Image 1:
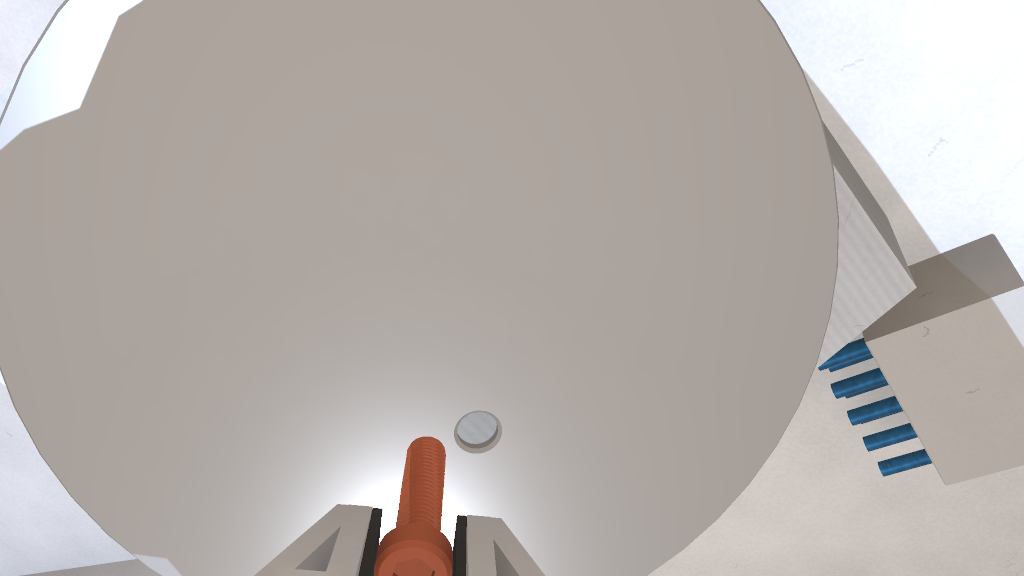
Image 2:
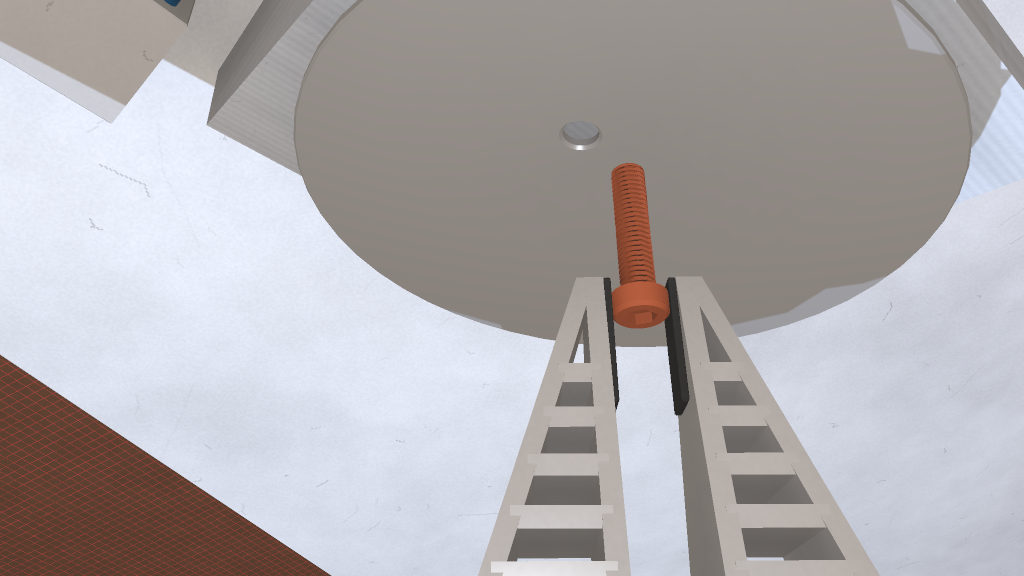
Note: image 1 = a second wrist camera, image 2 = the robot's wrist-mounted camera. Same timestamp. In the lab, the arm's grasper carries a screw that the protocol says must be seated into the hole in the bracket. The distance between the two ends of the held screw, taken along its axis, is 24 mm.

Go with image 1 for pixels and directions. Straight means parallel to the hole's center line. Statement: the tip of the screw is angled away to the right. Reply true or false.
true
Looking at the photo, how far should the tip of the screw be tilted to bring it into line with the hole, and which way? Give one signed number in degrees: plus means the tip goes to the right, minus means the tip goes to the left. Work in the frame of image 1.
-6°
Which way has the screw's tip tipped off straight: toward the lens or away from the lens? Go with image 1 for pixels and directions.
Away from the lens, by 2°.
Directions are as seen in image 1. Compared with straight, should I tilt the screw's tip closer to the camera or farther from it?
Closer to the camera.
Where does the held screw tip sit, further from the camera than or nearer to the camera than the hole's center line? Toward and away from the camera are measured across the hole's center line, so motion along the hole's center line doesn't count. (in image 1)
Nearer
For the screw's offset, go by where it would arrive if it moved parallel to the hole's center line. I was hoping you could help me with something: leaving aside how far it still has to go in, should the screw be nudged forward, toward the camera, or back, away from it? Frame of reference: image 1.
back
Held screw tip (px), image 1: (426, 452)
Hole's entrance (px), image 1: (478, 432)
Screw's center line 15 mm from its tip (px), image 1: (418, 522)
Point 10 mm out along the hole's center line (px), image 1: (487, 472)
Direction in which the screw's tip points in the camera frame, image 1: [-0.05, -0.31, 0.95]
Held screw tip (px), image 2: (627, 172)
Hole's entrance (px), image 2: (580, 136)
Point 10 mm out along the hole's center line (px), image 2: (576, 188)
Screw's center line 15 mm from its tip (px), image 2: (635, 258)
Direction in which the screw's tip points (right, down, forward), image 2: [0.00, -0.87, 0.50]
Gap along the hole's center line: 6.2 mm
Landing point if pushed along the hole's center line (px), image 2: (628, 140)
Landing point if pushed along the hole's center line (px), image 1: (424, 428)
